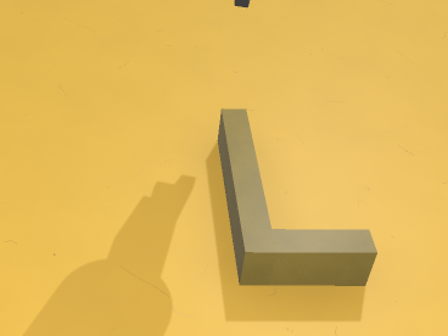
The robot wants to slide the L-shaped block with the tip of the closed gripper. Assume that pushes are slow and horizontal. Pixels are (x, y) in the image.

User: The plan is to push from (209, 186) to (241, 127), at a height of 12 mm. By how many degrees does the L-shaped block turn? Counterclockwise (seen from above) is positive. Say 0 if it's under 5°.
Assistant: -11
